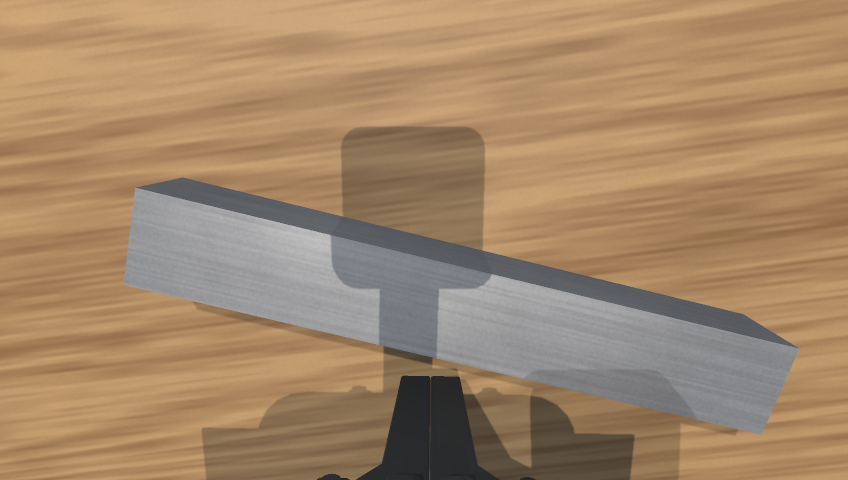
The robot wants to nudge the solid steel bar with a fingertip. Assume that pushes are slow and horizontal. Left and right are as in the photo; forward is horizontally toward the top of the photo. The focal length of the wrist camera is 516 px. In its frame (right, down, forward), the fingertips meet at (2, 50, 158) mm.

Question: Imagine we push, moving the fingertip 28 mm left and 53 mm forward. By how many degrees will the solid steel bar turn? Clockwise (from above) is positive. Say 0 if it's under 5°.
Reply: 18

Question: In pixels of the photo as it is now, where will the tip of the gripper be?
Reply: (332, 233)

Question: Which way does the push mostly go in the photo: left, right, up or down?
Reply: up

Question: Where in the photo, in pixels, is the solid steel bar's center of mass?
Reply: (459, 300)

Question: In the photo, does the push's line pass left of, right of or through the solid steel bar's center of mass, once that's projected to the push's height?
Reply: Left of it

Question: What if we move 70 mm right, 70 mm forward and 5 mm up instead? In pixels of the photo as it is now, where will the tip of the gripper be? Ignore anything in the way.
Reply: (696, 175)

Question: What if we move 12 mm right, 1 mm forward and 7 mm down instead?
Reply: (467, 388)

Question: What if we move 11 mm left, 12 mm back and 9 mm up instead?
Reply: (392, 455)
